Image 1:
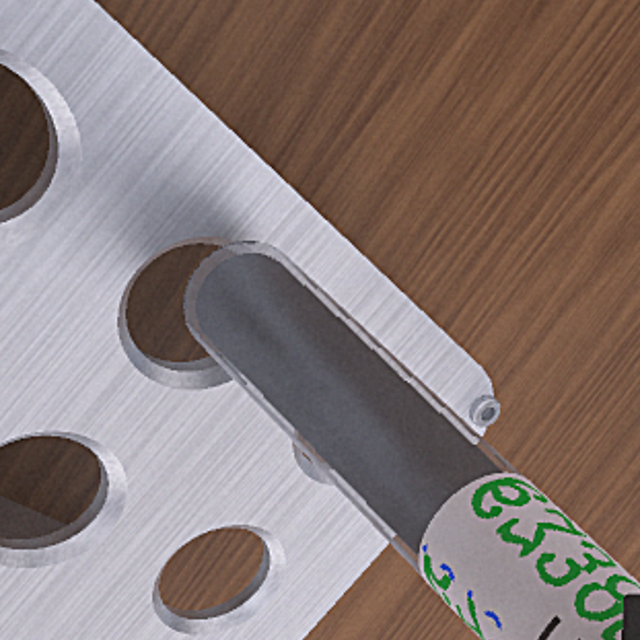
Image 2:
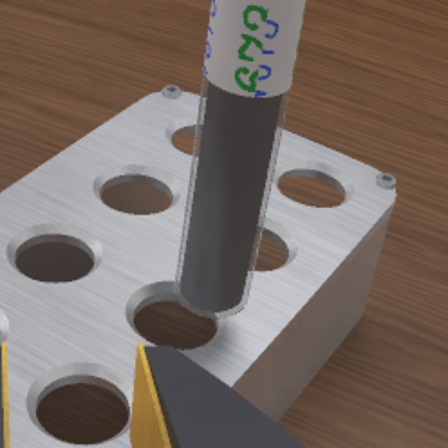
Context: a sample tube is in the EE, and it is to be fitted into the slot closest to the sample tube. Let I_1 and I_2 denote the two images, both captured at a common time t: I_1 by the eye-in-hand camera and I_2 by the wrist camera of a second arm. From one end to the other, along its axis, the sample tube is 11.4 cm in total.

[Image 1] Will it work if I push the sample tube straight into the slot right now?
Not yet. Shift the sample tube 5.8 mm left and 4.1 mm away from the camera. Then slide it straight in.
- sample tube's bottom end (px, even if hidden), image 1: [240, 296]
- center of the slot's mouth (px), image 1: [203, 316]
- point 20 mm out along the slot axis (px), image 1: [272, 391]
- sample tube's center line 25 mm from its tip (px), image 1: [337, 392]
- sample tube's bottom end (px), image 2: [210, 295]
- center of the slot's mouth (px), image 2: [176, 314]
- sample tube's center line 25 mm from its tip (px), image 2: [226, 207]
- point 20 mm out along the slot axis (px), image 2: [185, 246]
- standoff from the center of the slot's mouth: 7.2 mm
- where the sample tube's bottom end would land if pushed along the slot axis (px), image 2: [206, 318]
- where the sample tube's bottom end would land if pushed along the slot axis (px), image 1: [215, 270]
